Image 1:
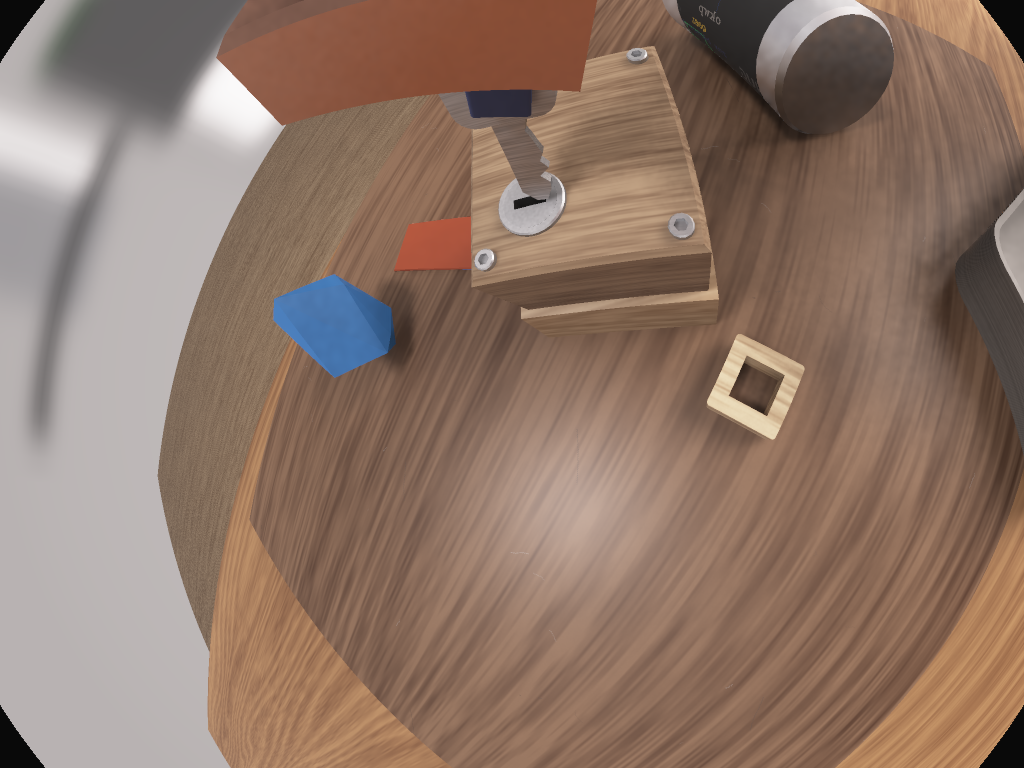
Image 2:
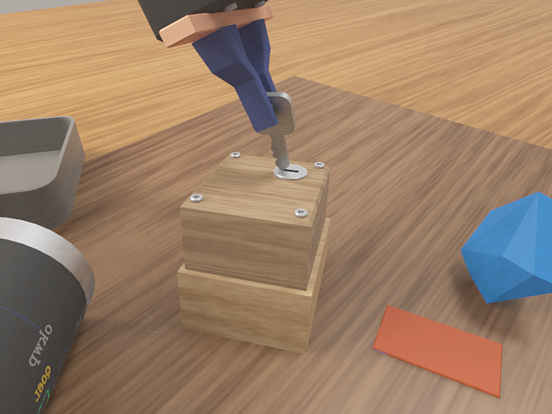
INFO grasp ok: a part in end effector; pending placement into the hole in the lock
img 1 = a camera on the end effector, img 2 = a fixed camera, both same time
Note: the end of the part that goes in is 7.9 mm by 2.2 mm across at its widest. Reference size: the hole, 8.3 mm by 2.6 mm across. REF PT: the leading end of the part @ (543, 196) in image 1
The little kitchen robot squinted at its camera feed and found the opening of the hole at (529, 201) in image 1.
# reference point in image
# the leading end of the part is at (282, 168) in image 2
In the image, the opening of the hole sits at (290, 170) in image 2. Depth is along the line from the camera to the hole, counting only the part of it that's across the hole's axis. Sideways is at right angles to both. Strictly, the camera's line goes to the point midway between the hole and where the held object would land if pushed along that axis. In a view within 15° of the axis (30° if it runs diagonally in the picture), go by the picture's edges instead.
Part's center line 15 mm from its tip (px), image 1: (522, 145)
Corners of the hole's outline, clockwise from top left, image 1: (513, 200), (545, 192), (546, 201), (514, 209)
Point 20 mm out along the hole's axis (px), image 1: (484, 160)
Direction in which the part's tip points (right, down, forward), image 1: [0.34, 0.33, 0.88]
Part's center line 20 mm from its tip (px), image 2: (276, 136)
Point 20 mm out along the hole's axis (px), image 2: (292, 132)
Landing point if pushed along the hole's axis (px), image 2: (282, 169)
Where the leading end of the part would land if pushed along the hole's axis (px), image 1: (544, 197)
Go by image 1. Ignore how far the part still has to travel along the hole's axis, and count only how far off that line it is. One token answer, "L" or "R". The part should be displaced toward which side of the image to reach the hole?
L
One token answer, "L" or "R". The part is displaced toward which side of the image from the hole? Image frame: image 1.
R
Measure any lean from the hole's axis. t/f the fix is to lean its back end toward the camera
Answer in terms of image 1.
true
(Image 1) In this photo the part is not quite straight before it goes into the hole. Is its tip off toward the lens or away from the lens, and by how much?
Toward the lens, 12°
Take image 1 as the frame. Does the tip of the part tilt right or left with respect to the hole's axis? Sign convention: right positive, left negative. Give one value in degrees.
-17
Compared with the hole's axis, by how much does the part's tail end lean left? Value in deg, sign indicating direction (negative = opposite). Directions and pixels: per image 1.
-17
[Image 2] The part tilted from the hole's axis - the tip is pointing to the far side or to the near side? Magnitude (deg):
18° to the far side
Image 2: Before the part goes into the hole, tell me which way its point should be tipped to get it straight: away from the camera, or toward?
Toward
